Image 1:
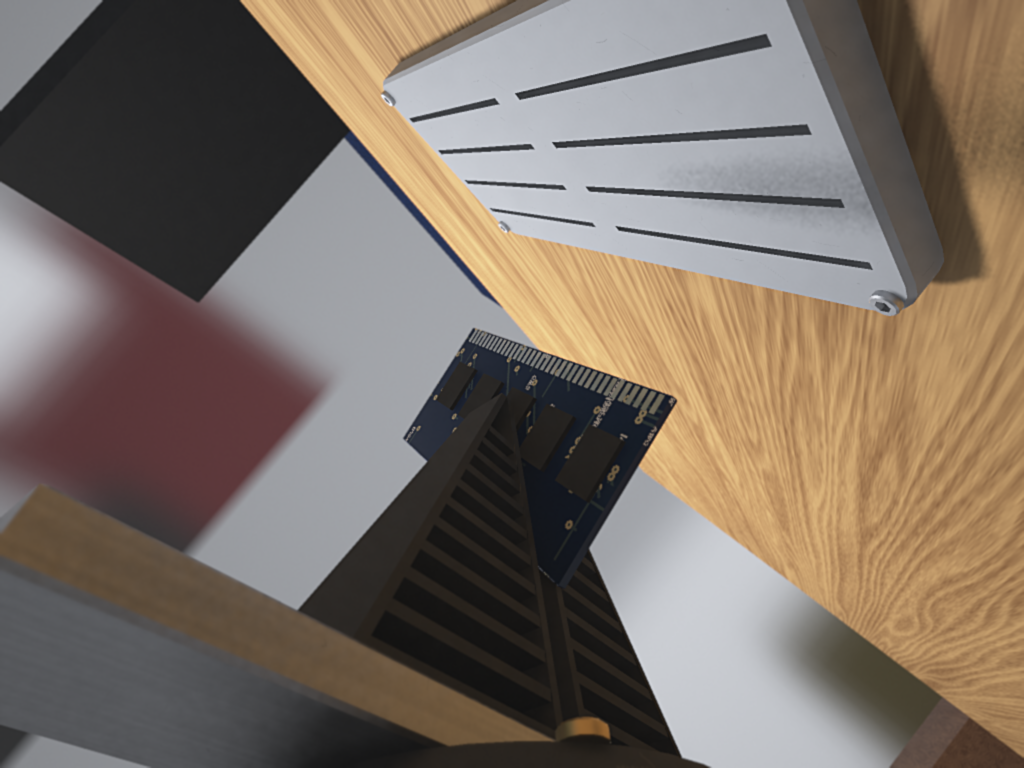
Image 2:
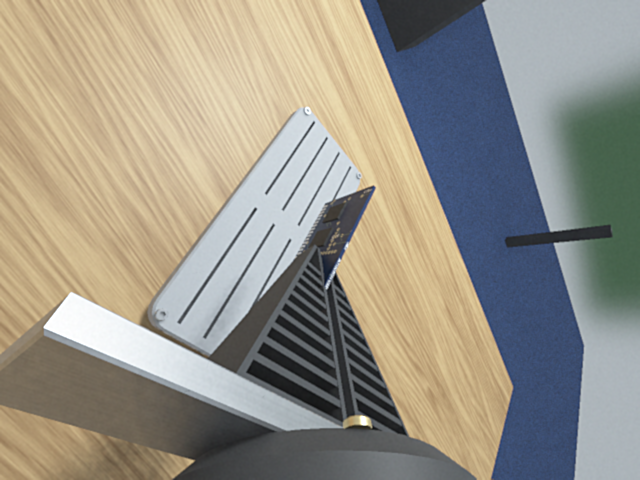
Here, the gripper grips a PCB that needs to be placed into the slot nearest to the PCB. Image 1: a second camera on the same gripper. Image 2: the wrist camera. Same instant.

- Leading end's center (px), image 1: [550, 354]
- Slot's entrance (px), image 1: [683, 194]
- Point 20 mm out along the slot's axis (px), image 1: [624, 265]
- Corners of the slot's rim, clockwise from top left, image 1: [587, 186], [834, 198], [838, 207], [591, 191]
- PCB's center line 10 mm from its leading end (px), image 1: [525, 394]
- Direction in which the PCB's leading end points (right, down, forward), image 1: [0.53, -0.85, 0.07]
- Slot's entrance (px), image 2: [242, 275]
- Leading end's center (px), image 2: [291, 266]
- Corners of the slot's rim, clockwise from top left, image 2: [272, 224], [274, 226], [207, 336], [203, 334]
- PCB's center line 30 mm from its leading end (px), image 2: [330, 263]
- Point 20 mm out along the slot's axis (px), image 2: [262, 273]
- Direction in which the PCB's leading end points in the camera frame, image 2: [-0.56, 0.12, 0.82]
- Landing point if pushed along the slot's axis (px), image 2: [242, 272]
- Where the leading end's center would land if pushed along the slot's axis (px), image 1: [681, 197]
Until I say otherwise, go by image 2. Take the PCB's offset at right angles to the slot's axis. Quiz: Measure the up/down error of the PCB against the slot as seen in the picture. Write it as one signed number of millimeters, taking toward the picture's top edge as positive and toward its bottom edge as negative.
+1.7 mm
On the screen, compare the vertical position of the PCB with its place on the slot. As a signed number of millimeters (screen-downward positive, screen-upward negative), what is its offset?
-1.7 mm
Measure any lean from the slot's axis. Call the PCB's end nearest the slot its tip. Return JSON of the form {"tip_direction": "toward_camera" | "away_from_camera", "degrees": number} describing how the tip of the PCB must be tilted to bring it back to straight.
{"tip_direction": "toward_camera", "degrees": 8}
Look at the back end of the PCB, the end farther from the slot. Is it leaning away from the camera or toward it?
Toward it
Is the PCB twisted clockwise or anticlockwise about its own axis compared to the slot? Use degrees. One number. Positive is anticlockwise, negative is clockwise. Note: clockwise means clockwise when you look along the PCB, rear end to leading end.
1
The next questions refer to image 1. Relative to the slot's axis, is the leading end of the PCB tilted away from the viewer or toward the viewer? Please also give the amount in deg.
Away, 1 deg
